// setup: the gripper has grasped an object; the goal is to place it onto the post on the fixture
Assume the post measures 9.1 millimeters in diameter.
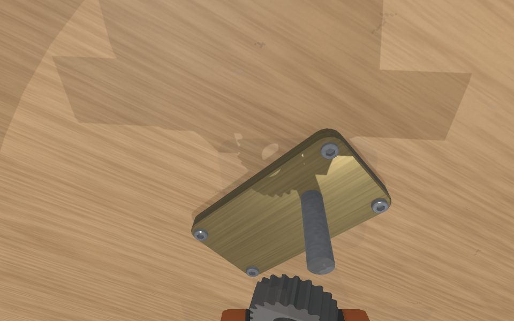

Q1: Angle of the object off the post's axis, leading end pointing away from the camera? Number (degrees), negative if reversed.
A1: -1

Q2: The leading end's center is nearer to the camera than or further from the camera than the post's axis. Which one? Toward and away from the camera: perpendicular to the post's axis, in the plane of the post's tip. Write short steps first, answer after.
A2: Leading end at (295, 299), post at (320, 266)
Gap along the axis ≈ 9.8 mm
Pushed straight on, it lands at (293, 271)
Its miss has a component of 3.9 px further from the camera
Scale that way ≈ 1.88 px/mm
Offset = 3.9 / 1.88 = 2.1 mm
So: further

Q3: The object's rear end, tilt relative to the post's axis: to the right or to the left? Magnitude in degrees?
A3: 13 degrees left

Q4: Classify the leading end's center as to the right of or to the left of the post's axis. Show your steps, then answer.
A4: Leading end at (295, 299), post at (320, 266)
Gap along the axis ≈ 9.8 mm
Pushed straight on, it lands at (293, 271)
Its miss has a component of 27.5 px to the left
Scale that way ≈ 3.07 px/mm
Offset = 27.5 / 3.07 = 9.0 mm
So: left
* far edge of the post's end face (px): (321, 274)
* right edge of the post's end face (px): (335, 265)
